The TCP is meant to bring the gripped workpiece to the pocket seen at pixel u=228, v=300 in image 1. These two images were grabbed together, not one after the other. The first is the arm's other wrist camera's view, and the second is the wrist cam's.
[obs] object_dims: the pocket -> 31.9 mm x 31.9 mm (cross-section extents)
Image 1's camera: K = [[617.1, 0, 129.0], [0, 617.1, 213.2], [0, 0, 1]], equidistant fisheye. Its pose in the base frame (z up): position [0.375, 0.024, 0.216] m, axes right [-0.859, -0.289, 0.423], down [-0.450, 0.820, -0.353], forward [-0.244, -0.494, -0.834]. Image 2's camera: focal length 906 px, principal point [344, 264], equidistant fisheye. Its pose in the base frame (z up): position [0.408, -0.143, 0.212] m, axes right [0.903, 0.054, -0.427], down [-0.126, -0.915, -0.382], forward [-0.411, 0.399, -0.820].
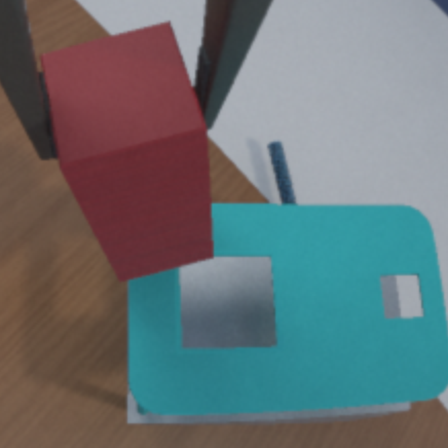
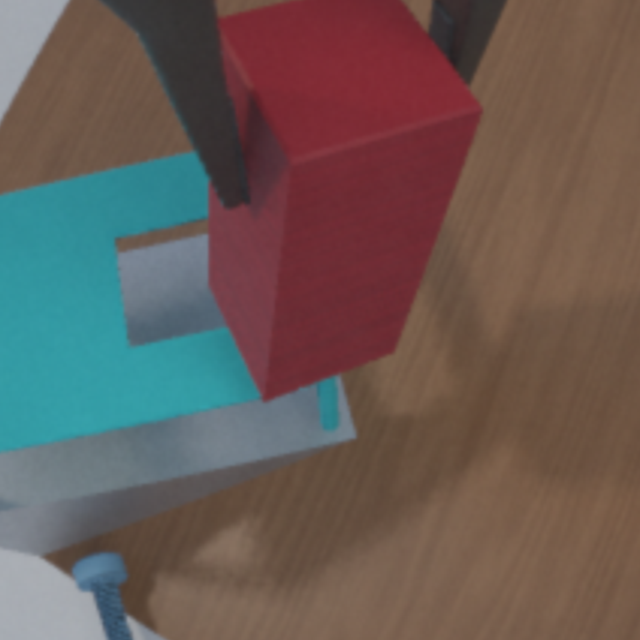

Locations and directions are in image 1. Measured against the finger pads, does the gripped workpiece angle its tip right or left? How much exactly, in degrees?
Right, 9 degrees

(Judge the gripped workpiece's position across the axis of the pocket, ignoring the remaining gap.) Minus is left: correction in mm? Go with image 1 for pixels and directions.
30.1 mm

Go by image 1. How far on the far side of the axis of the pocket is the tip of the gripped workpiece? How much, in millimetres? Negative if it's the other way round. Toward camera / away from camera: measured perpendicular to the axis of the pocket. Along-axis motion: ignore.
14.3

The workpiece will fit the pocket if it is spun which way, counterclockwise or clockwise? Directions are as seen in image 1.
clockwise

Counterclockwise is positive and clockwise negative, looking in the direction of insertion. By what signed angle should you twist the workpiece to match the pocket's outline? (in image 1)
-12°

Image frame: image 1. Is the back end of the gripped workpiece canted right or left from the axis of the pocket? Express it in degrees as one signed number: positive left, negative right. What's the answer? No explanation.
8

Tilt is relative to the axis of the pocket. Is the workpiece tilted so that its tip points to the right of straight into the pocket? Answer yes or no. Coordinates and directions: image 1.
yes
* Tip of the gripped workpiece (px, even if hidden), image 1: [156, 227]
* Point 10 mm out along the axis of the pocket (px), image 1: [233, 292]
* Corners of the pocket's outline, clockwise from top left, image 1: [179, 255], [271, 255], [277, 346], [182, 348]
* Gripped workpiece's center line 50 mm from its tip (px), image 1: [136, 155]
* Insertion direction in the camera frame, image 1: [0.00, 0.39, 0.92]
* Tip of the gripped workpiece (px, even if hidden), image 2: [300, 320]
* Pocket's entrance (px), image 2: [184, 275]
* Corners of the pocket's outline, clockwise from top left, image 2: [113, 235], [237, 209], [261, 317], [127, 346]
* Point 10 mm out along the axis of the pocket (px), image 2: [176, 253]
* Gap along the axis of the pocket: 8.0 mm
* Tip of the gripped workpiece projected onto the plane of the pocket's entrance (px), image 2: [302, 336]
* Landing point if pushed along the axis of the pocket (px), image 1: [155, 236]
